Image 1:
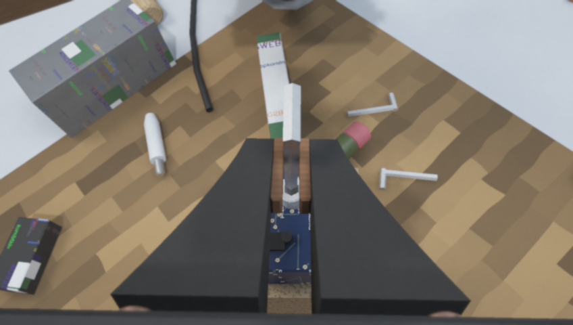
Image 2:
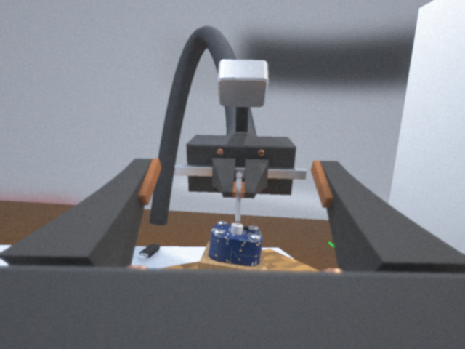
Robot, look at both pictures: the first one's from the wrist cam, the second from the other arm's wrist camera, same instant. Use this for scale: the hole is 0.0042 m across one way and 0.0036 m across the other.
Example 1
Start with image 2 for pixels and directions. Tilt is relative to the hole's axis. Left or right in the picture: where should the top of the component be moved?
Right
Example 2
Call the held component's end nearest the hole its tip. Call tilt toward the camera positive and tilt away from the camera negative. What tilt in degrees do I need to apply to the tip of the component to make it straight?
-6.8°
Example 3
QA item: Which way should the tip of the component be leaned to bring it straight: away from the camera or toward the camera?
The tip should be leaned 6.8° away from the camera.
